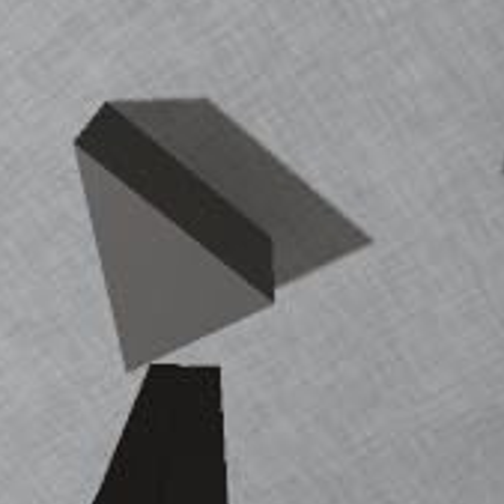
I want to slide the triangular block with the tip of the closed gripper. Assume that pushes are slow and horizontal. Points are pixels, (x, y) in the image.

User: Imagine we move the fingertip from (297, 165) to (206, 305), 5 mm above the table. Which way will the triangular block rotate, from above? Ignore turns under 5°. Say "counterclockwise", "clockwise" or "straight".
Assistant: clockwise
